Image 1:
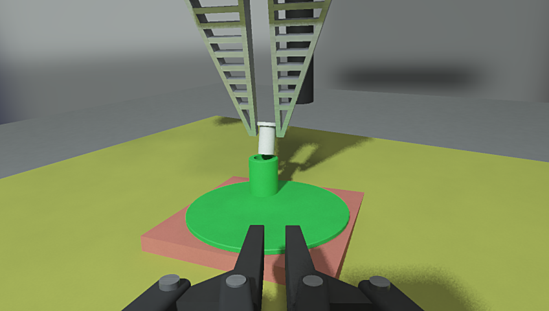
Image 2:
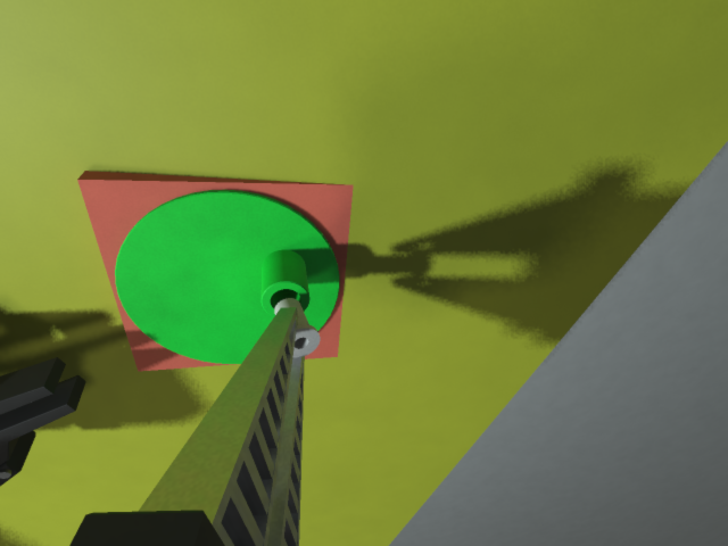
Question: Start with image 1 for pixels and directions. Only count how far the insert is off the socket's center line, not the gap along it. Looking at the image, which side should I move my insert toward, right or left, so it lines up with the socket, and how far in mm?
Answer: Left, 1.9 mm
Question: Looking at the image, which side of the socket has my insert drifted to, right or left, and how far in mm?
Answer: Right, 1.9 mm
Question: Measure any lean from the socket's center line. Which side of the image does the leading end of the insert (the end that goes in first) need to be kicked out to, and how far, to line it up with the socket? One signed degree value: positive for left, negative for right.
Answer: -4°
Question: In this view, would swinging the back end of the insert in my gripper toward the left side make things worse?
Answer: No
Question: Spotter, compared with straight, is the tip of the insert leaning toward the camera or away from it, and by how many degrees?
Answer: Toward the camera, 11°
